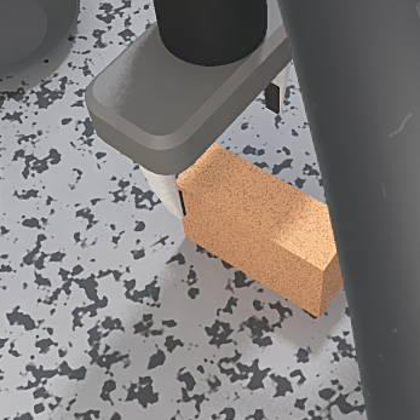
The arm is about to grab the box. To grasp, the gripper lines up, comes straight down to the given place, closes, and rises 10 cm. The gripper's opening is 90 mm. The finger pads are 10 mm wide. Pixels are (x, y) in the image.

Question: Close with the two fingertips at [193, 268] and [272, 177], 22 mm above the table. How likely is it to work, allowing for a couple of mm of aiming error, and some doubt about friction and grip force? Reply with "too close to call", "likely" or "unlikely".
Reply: likely
